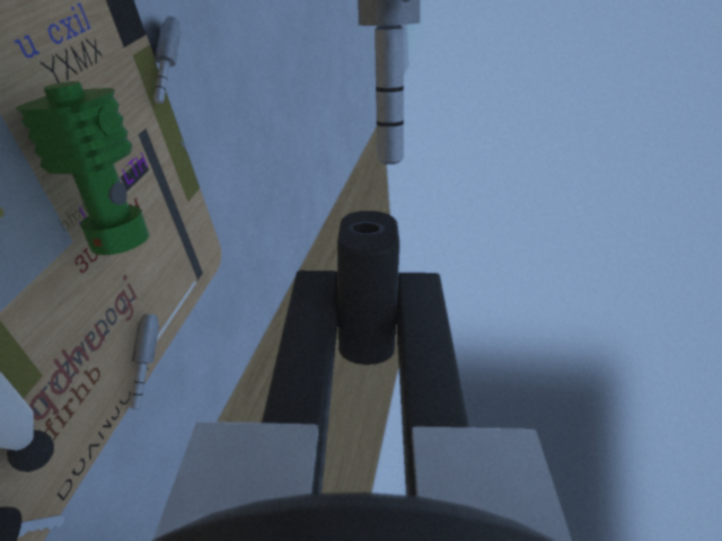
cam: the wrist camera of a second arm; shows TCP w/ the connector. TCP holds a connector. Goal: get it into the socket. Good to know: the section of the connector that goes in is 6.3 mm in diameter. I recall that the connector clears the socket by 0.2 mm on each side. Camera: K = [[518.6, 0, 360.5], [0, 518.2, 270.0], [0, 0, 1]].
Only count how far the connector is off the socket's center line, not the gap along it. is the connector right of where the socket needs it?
yes
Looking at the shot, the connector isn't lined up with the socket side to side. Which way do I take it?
Left
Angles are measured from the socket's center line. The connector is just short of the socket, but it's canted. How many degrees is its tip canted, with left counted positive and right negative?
-3°
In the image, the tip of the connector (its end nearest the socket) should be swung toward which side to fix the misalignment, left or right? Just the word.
left
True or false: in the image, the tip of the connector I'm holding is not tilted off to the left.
True
